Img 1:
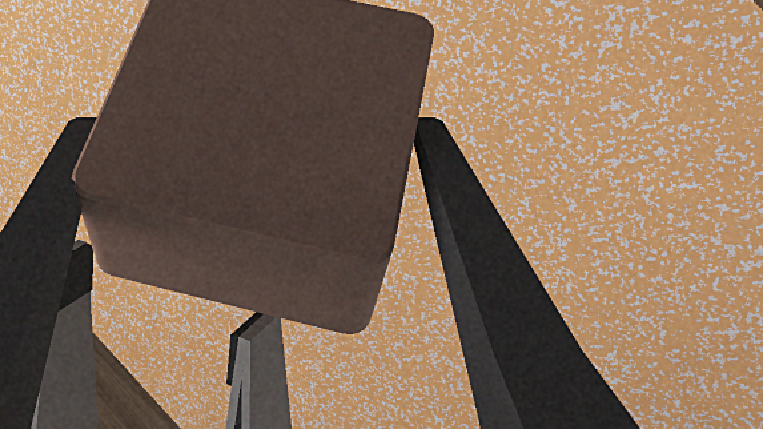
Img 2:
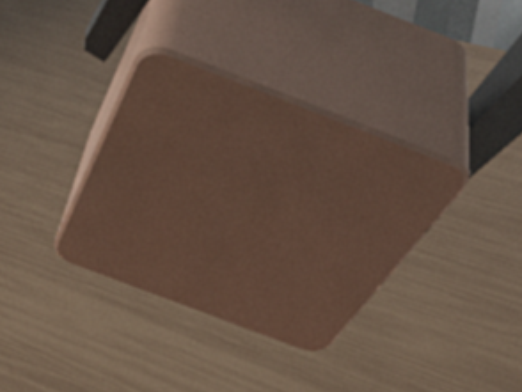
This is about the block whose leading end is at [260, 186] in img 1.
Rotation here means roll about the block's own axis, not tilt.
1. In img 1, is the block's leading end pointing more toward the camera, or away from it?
away
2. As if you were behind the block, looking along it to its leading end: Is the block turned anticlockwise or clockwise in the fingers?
clockwise
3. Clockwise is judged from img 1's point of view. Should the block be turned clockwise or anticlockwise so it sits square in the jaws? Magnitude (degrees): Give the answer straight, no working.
anticlockwise, 15°
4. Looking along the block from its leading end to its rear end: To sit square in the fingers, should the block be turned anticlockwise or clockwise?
clockwise
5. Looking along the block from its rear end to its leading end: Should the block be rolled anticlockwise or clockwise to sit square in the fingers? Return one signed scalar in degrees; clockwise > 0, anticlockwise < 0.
-15
